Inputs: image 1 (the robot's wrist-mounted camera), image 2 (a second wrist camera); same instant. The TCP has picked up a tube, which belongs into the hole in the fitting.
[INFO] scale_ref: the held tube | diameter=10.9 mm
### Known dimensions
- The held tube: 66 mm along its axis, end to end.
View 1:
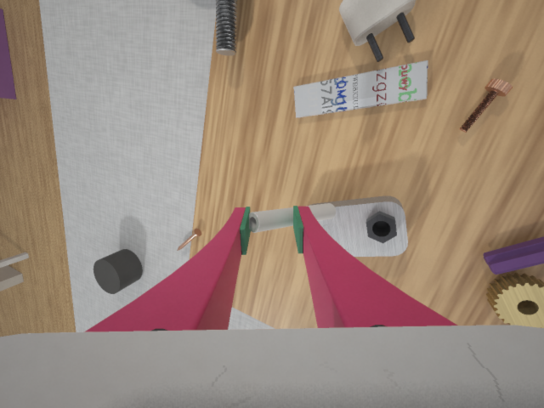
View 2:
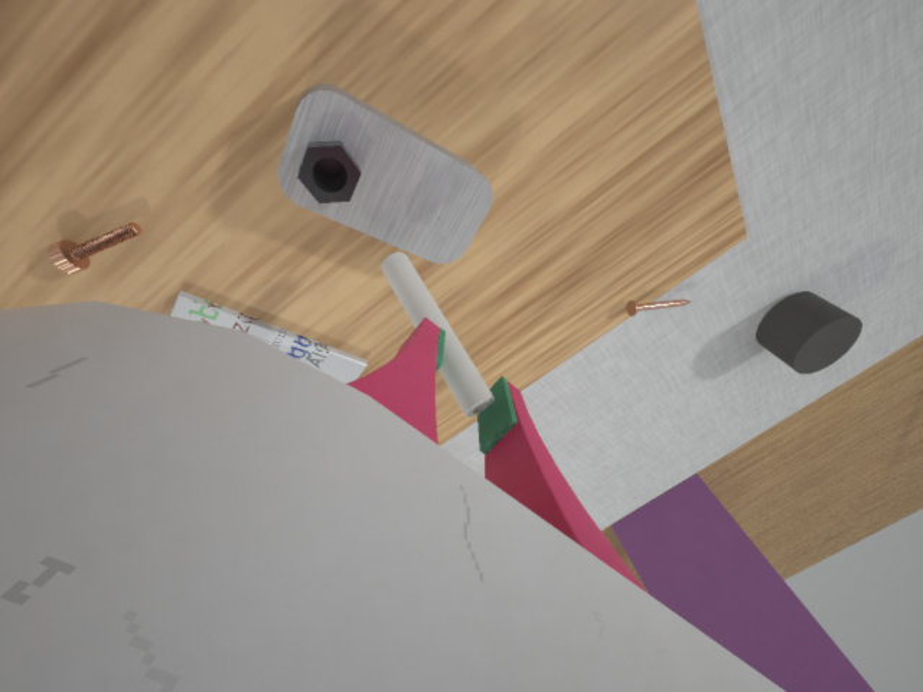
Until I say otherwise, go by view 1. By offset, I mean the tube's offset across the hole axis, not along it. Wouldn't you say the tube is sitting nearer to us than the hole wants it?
Yes
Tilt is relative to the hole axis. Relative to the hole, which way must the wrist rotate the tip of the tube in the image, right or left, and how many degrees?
Left, 28 degrees
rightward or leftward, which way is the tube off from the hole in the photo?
leftward
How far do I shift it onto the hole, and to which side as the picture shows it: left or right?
35.7 mm to the right
